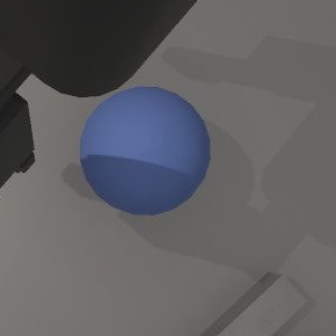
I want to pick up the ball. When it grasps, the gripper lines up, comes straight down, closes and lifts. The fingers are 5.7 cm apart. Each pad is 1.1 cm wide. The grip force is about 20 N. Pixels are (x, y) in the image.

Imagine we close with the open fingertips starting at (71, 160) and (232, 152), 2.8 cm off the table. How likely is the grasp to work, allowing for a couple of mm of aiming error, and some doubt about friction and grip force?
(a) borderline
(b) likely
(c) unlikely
b
